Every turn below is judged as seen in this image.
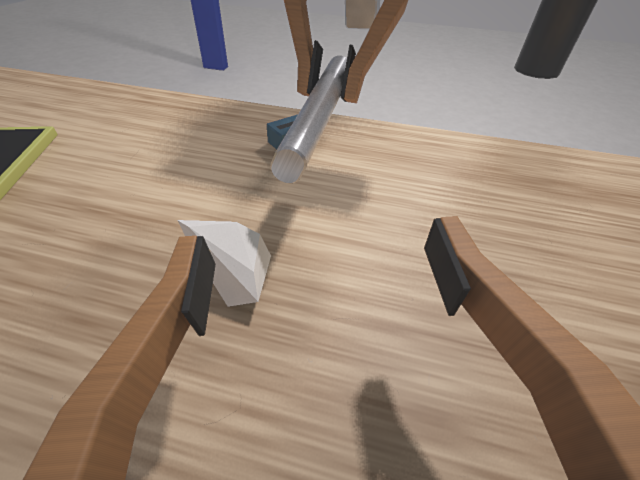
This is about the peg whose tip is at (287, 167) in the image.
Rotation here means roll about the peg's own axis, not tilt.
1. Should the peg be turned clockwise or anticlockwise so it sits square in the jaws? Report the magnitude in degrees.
23° anticlockwise
